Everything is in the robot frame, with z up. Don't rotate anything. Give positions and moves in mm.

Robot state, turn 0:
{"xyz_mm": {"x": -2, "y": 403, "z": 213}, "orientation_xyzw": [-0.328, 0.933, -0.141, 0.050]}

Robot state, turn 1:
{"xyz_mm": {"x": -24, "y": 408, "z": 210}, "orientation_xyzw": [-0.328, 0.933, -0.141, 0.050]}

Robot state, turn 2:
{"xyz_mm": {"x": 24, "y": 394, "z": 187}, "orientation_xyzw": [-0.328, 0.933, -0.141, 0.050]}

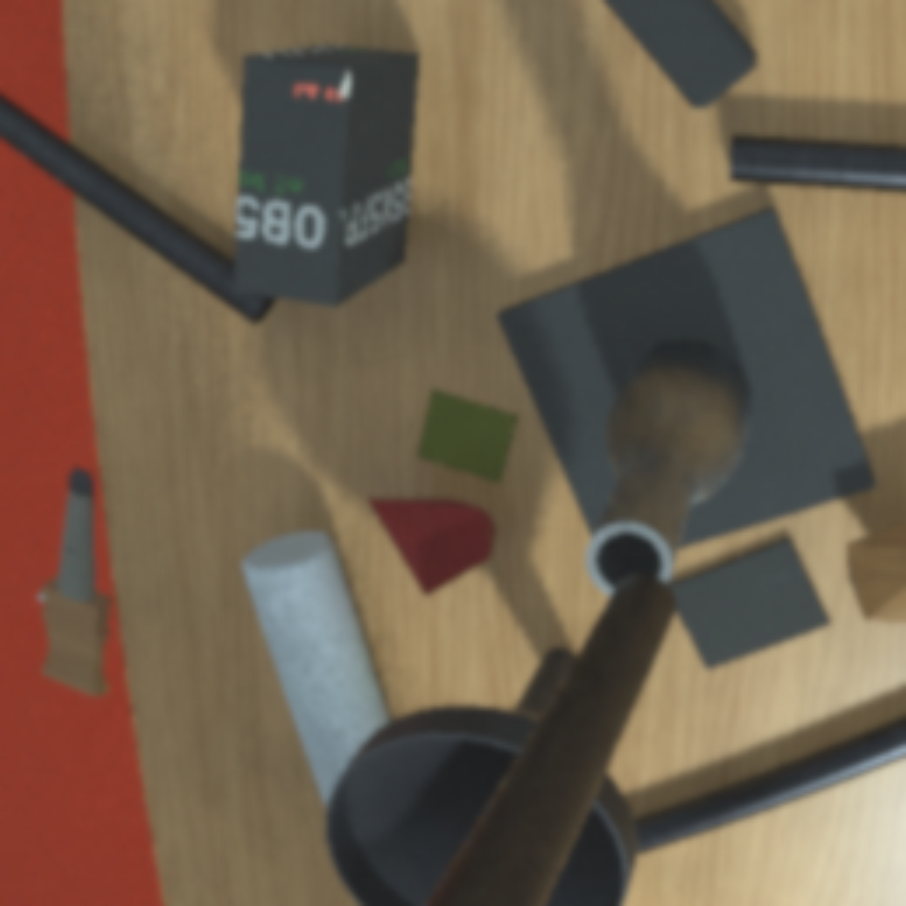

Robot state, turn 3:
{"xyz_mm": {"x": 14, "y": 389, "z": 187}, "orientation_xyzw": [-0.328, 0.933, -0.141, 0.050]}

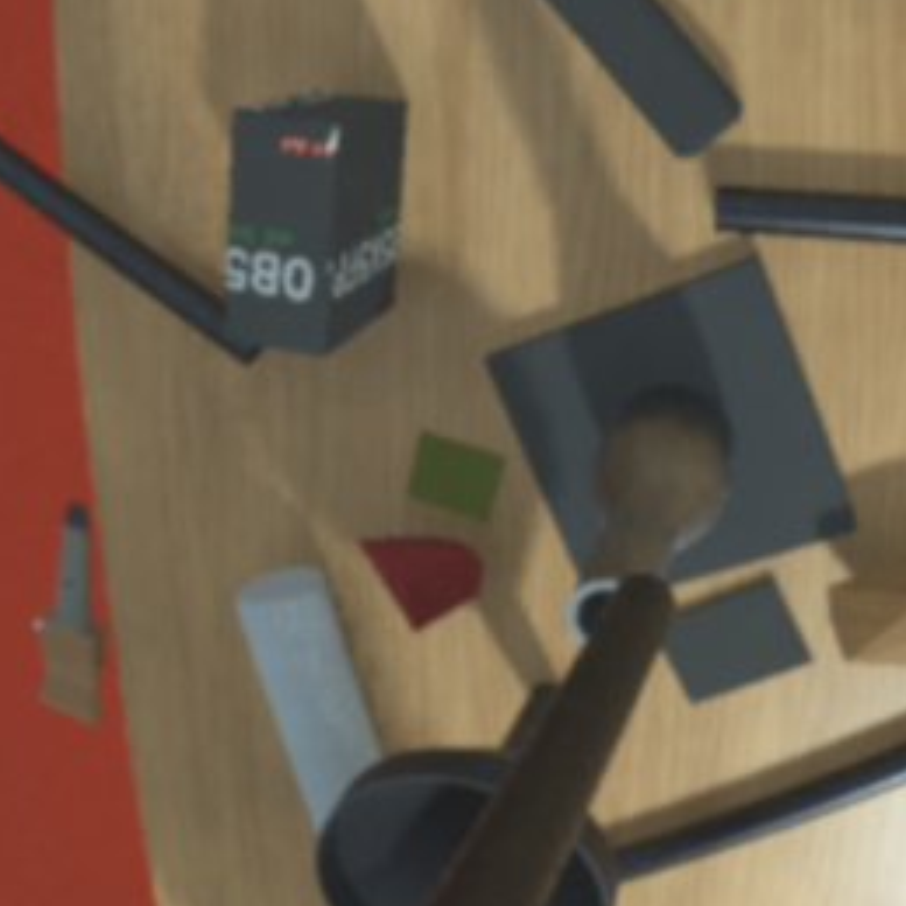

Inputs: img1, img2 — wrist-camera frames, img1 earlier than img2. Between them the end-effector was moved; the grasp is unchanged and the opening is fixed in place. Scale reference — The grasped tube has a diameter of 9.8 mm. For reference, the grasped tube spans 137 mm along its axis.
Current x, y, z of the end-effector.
{"x": 14, "y": 389, "z": 187}

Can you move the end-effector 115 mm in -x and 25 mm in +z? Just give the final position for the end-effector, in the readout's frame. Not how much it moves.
{"x": -101, "y": 389, "z": 212}
